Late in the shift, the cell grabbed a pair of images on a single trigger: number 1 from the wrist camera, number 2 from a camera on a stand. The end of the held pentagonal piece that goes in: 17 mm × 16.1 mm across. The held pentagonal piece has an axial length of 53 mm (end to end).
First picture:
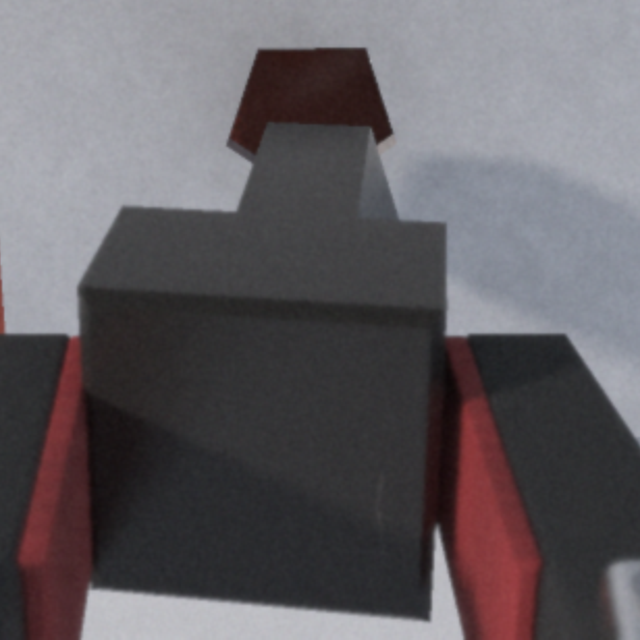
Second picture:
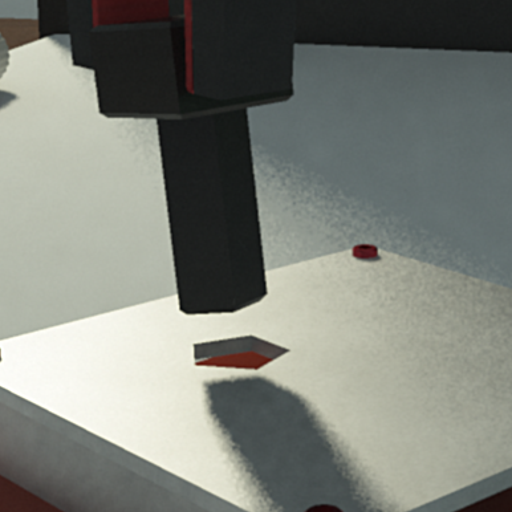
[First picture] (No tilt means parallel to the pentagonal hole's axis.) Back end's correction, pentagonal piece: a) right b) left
a

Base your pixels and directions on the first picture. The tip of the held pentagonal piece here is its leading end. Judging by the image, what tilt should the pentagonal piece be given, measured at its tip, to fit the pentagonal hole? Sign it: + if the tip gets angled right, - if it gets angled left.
-8°

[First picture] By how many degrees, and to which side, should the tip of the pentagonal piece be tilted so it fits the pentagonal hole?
8° to the left

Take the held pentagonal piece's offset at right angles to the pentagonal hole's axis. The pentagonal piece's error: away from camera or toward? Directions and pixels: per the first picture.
Away from the camera.

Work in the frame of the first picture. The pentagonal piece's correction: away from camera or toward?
Toward the camera.

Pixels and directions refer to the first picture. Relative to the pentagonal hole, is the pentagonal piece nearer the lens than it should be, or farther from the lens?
Farther
